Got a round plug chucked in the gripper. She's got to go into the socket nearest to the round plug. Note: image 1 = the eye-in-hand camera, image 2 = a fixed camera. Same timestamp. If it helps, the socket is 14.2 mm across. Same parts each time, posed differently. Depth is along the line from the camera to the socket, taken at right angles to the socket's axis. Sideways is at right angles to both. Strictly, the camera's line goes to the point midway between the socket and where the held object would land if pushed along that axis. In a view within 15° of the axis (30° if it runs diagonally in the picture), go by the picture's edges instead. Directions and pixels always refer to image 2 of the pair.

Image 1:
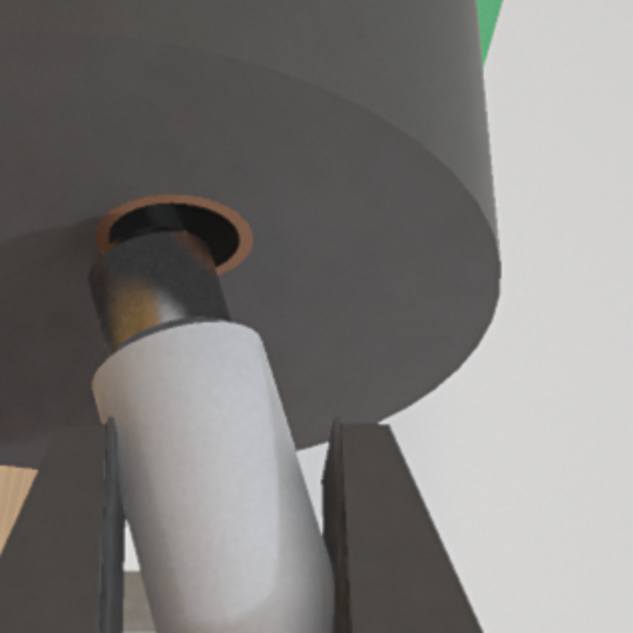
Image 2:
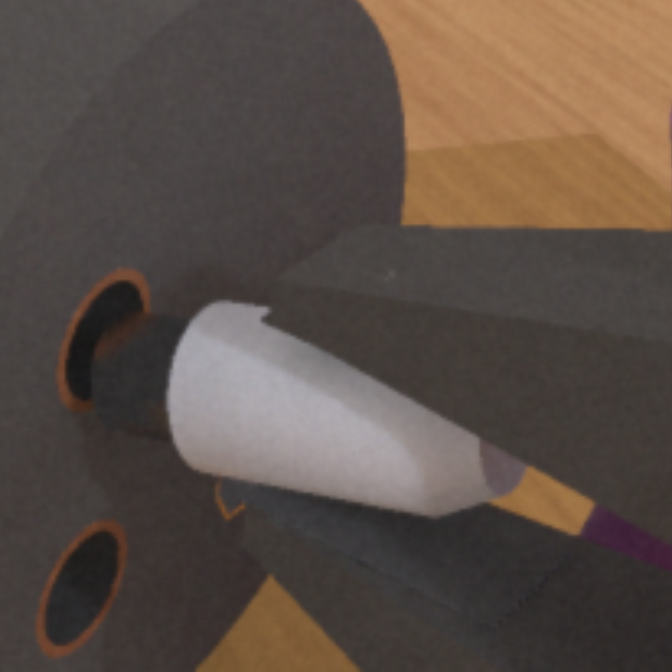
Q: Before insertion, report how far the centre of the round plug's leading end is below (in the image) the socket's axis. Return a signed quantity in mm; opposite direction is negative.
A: 2.5
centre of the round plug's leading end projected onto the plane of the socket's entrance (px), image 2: [102, 364]
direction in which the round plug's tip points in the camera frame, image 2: [-0.79, 0.00, 0.62]

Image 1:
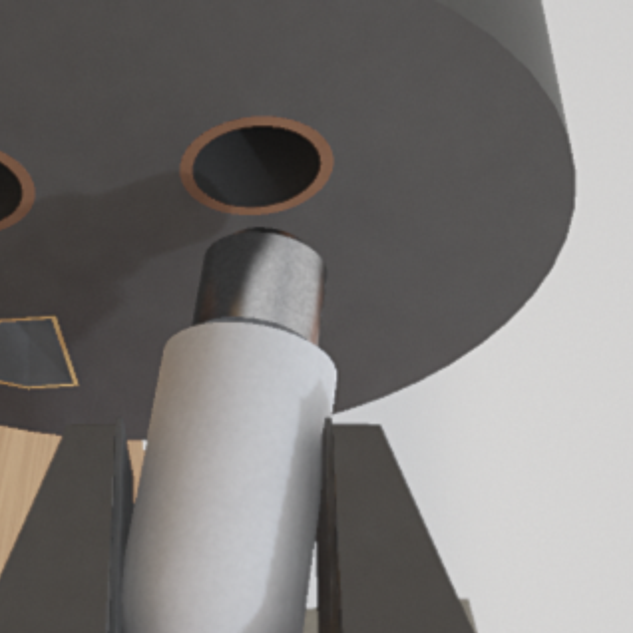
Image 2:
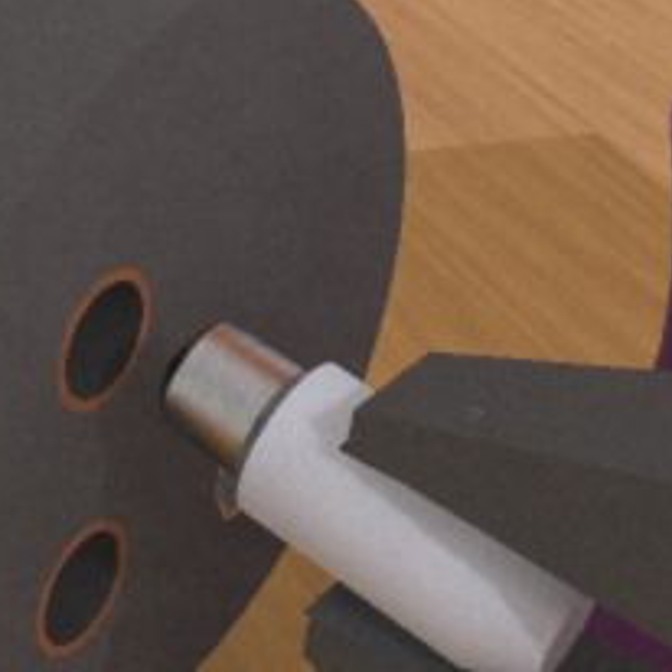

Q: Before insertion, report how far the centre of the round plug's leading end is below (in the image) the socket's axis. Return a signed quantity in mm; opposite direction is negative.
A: -1.4
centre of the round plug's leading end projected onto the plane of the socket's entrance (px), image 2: [113, 330]
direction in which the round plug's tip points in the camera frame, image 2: [-0.76, -0.44, 0.48]
